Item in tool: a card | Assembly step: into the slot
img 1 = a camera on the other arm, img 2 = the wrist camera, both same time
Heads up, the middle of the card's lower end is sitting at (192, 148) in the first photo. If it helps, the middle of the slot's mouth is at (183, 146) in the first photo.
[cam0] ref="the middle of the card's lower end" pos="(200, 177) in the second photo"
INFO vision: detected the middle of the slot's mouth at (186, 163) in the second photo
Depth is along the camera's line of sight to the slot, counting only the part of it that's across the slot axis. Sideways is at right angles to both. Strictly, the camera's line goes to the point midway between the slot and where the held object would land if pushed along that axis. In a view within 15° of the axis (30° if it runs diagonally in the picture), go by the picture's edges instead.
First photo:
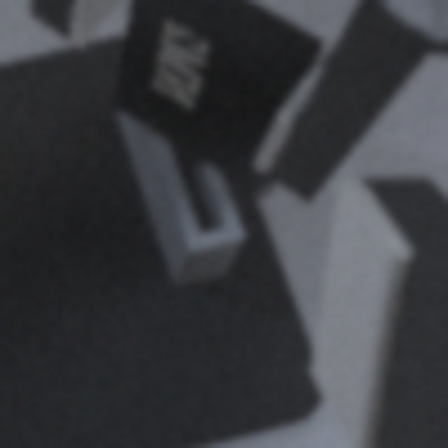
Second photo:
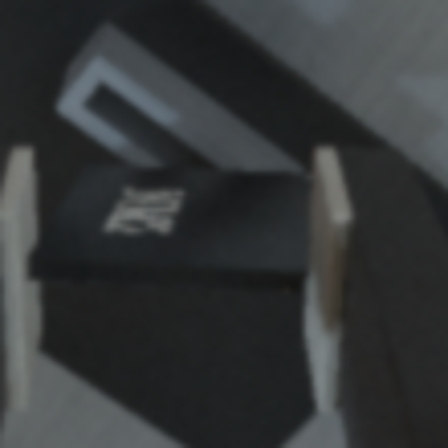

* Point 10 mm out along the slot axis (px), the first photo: (194, 113)
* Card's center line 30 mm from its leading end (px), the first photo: (227, 5)
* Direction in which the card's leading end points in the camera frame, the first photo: [0.03, 0.45, 0.89]
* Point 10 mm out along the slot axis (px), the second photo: (185, 198)
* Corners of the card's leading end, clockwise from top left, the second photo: (88, 163), (315, 172), (314, 191), (88, 182)
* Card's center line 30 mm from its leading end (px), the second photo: (168, 269)
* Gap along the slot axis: 2.6 mm
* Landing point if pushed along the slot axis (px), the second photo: (200, 168)
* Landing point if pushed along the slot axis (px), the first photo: (189, 156)

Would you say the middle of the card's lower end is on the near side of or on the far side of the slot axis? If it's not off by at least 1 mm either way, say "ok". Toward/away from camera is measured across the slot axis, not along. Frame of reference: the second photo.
ok

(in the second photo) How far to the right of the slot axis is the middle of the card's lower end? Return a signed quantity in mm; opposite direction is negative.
1.5

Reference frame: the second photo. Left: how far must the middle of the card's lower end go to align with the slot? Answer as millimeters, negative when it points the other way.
1.5

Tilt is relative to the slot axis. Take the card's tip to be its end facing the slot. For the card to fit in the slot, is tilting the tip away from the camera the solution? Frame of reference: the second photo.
No

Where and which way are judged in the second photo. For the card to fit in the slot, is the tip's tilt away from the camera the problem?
Yes

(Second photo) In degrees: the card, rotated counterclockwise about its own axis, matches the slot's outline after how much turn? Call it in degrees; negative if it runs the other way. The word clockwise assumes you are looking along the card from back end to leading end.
-37

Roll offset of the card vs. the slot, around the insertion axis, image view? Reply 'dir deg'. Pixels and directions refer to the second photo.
ccw 37

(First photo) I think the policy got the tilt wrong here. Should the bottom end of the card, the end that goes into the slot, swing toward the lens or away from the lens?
away

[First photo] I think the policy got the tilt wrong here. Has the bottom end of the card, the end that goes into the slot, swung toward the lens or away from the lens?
toward

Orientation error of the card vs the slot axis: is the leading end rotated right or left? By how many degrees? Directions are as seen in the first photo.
Right, 3 degrees

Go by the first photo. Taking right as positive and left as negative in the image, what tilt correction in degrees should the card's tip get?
-3°
